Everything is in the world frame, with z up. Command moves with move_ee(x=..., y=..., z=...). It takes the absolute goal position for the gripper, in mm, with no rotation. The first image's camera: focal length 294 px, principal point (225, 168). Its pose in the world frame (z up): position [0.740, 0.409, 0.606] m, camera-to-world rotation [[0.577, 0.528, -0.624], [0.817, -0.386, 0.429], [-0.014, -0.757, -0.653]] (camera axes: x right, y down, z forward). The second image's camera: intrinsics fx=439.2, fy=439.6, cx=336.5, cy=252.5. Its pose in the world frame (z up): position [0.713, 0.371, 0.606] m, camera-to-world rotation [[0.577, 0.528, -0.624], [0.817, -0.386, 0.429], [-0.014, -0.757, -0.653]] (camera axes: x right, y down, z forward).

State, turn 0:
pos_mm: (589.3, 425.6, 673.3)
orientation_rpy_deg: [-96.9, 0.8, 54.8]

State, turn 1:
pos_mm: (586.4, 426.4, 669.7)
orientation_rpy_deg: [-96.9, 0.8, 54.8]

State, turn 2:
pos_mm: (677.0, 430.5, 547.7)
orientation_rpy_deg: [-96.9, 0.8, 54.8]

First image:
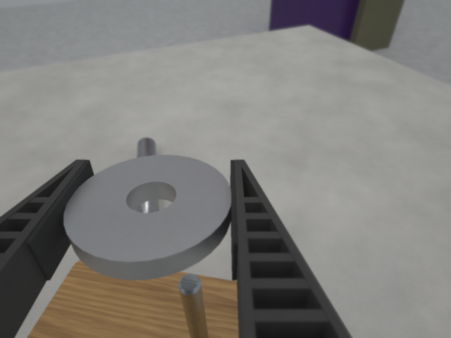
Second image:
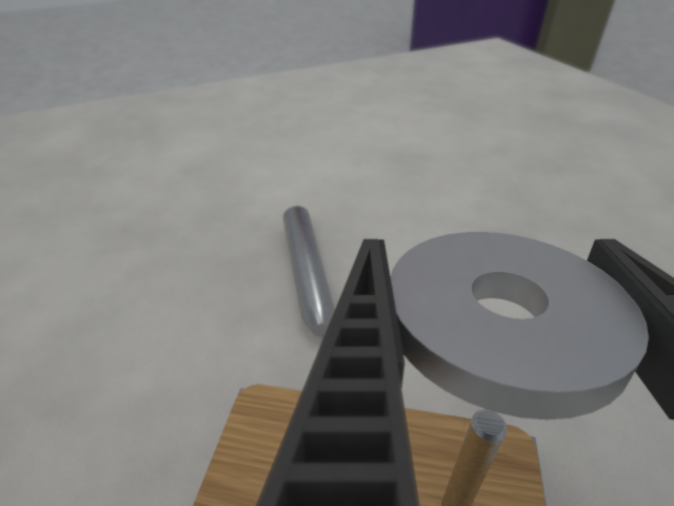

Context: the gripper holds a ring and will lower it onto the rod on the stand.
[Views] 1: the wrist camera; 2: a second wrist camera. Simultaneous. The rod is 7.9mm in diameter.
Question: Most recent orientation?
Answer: [-96.9, 0.8, 54.8]

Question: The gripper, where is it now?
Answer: (677.0, 430.5, 547.7)

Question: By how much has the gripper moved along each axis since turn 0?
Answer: (87.7, 4.9, -125.6)
